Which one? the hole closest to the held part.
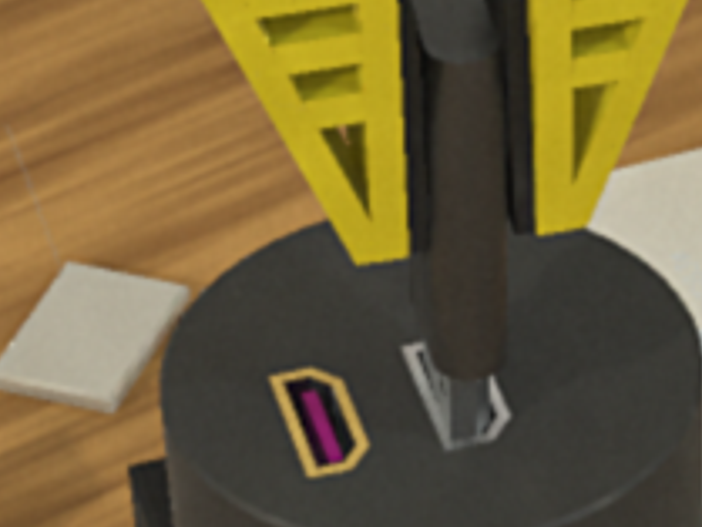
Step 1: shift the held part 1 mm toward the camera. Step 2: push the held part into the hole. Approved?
No. That move goes the wrong way. Swing the held part's back end 2° toward the camera, pivoting on its tip. Turn it 4° counterclockwise, as seen from its back end. Shift the held part 1 mm away from the camera. Then slide it straight in.
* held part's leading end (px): (458, 397)
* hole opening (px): (459, 390)
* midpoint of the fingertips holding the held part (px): (461, 209)
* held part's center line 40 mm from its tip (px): (451, 64)
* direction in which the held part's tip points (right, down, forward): [0.00, 0.78, 0.63]
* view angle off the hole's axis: 50°
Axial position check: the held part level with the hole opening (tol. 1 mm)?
yes
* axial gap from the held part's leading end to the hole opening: 0 mm
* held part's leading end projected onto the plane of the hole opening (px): (458, 399)
